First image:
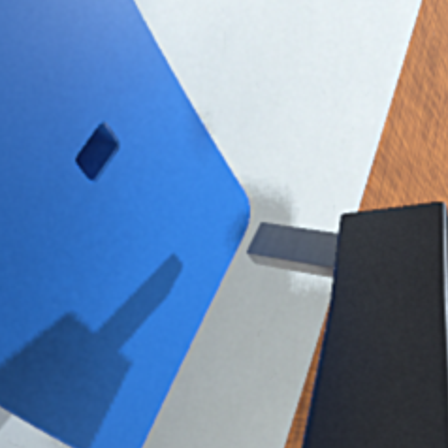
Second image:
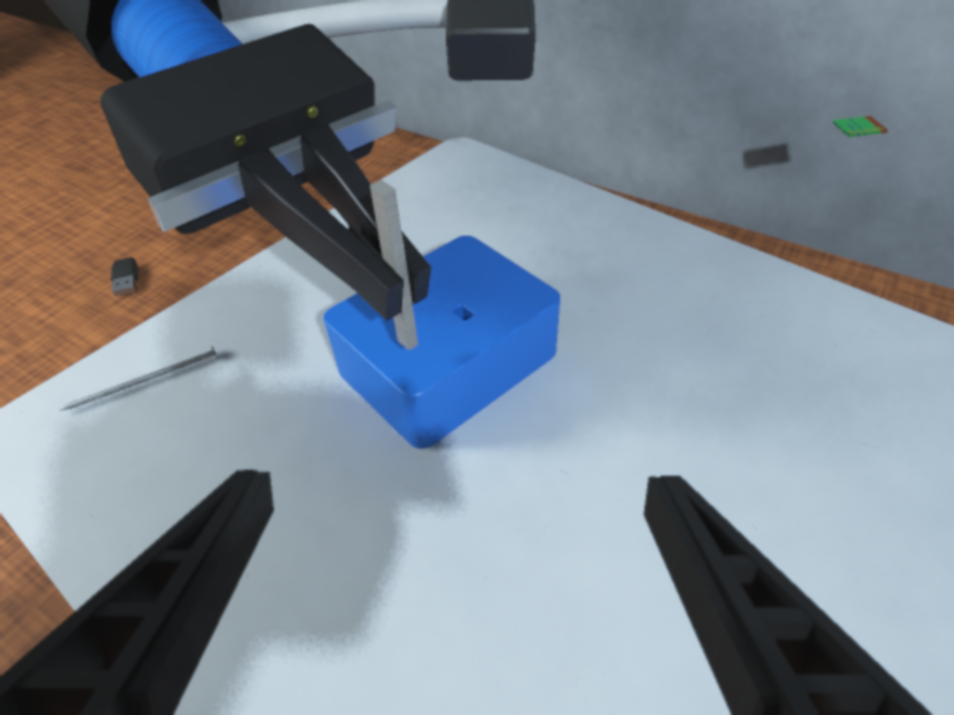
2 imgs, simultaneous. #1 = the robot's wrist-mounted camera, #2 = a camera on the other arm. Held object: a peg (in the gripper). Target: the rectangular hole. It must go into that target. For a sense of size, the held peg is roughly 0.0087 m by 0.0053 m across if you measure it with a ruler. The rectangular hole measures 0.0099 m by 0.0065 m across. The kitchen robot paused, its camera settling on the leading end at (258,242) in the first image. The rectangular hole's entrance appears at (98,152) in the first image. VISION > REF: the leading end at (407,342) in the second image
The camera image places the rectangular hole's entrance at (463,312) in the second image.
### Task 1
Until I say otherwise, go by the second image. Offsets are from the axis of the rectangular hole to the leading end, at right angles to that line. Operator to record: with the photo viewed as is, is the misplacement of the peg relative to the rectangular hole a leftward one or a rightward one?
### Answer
Leftward
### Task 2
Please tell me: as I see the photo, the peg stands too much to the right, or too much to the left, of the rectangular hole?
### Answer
Too much to the left
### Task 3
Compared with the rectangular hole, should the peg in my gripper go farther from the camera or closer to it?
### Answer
It should go farther from the camera.
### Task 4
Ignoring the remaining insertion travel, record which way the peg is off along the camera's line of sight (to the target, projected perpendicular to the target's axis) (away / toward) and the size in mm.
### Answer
Toward, 30.4 mm
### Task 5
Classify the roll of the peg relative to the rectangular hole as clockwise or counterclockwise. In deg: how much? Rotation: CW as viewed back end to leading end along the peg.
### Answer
0.0°
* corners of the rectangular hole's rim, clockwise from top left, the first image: (103,120), (120,144), (93,183), (74,160)
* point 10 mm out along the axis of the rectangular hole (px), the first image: (135,157)
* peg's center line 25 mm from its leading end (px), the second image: (400,299)
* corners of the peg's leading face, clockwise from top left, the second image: (397,340), (406,334), (418,344), (409,350)
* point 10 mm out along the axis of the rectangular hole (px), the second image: (462,296)
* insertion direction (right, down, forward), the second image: [0.04, 0.68, 0.73]
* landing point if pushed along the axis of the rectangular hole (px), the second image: (411,363)
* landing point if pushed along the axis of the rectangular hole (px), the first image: (208,233)
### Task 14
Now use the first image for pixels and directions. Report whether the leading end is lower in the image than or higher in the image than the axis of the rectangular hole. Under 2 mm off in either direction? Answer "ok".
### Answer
lower
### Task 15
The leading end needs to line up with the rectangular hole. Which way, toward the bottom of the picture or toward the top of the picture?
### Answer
up
